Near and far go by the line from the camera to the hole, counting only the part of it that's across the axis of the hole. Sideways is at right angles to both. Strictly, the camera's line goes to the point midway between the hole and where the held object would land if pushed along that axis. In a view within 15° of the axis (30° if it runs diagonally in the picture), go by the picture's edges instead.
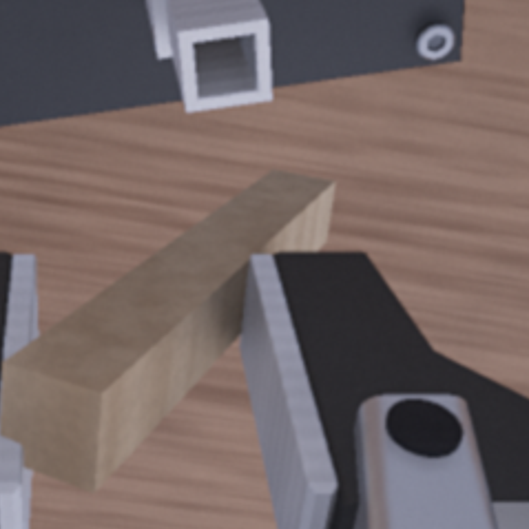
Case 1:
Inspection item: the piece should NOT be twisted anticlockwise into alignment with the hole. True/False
False

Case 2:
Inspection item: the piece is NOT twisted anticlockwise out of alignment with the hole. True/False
True

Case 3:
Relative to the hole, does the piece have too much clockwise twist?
Yes.

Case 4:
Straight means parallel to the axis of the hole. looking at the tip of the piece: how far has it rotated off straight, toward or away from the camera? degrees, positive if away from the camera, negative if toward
+26.1°

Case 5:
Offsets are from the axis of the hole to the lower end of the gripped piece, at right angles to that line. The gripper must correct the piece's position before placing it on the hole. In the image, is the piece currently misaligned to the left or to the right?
To the right

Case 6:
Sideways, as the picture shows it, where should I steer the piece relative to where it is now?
Further left

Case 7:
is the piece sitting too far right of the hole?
yes

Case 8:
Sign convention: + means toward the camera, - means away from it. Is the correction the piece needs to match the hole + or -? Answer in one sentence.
The correction is +.

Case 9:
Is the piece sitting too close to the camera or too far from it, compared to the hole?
Too far

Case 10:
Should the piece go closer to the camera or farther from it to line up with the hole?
Closer

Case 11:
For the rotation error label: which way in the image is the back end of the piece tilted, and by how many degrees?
Left, 20.5°

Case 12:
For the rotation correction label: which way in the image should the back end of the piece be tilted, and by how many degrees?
Right, 20.5°

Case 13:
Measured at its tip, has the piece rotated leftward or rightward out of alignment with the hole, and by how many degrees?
Rightward, 20.5°
